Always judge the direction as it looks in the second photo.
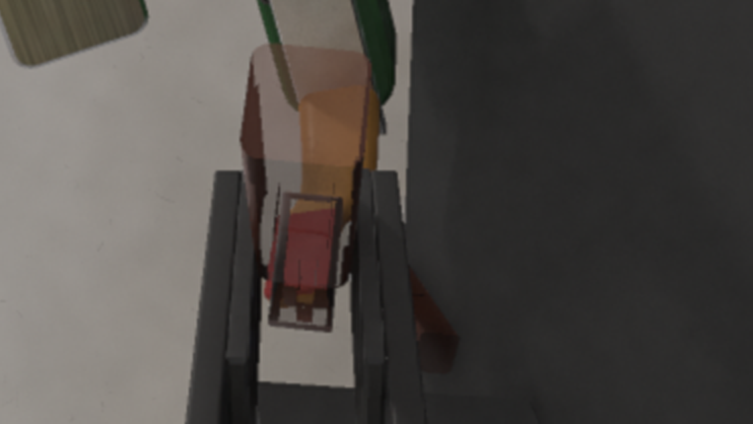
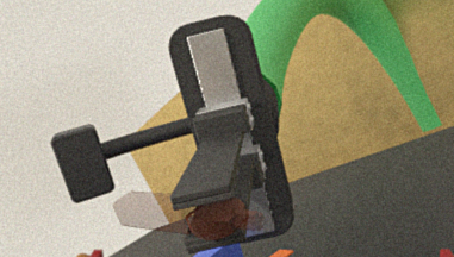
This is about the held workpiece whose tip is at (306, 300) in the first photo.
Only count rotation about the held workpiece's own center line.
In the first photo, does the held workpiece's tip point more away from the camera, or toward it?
Away
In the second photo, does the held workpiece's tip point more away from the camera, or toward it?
Toward
